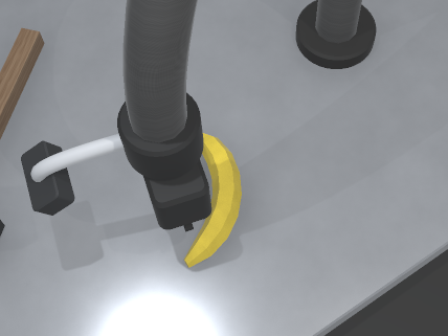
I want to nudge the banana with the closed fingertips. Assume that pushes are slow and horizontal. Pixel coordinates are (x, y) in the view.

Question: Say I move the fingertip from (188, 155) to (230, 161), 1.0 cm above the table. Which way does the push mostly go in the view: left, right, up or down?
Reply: right

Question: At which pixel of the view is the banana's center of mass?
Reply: (218, 194)

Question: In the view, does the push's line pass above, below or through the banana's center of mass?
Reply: Above it

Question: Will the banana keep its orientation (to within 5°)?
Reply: No
